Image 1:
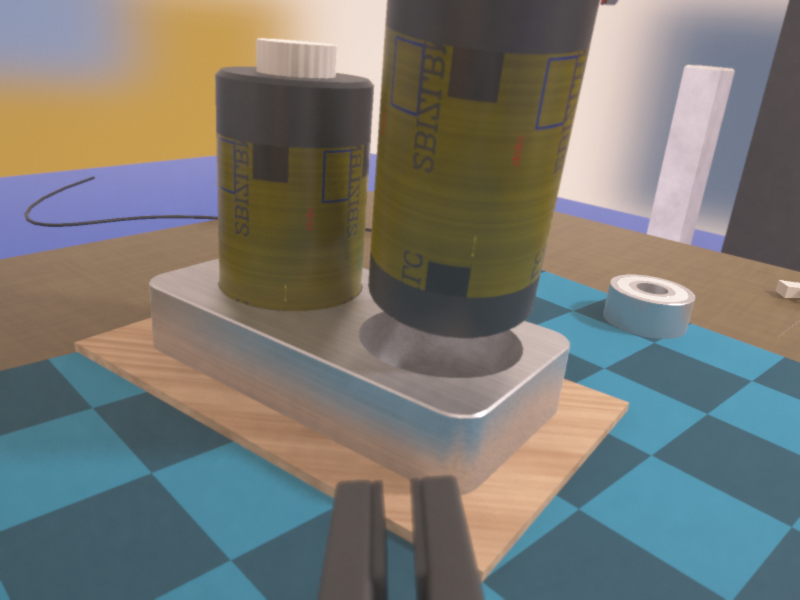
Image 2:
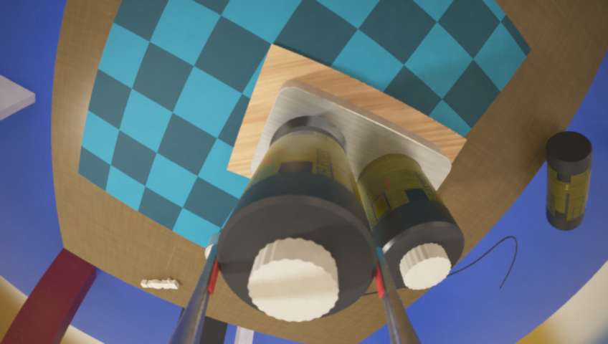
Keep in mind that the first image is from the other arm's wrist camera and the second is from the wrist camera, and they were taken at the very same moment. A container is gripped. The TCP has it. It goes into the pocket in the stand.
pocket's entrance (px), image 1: [440, 338]
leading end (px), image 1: [450, 294]
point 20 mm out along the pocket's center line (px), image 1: [446, 290]
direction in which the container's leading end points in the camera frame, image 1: [-0.08, 0.85, 0.52]
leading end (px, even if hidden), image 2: [306, 166]
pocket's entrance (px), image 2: [308, 153]
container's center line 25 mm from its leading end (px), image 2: [305, 178]
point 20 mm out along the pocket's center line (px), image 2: [308, 164]
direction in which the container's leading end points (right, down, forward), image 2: [0.06, -0.36, 0.93]
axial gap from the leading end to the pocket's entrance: 18 mm
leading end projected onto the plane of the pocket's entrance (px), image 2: [306, 155]
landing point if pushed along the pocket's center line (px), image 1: [445, 336]
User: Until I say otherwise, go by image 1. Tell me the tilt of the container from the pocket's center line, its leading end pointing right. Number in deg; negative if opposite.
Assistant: -1
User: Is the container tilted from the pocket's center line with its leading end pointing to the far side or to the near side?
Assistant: far side
